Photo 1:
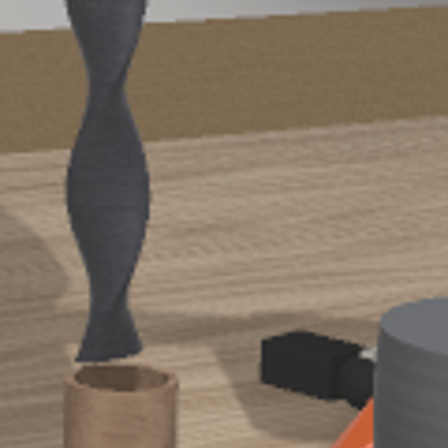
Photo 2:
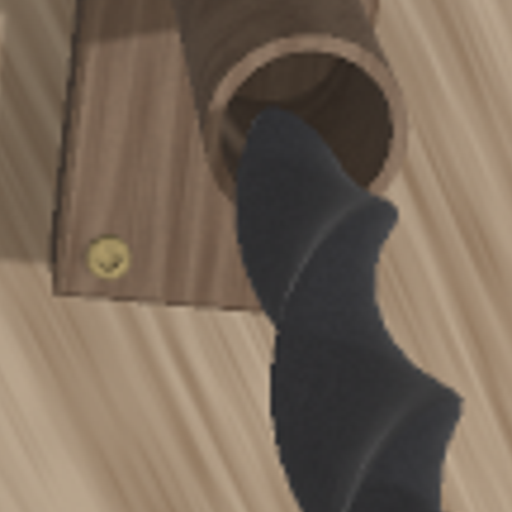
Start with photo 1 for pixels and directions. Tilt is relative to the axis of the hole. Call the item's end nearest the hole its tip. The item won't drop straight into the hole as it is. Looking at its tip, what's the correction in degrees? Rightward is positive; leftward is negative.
-2°
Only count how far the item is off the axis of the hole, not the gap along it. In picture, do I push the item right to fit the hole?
Yes
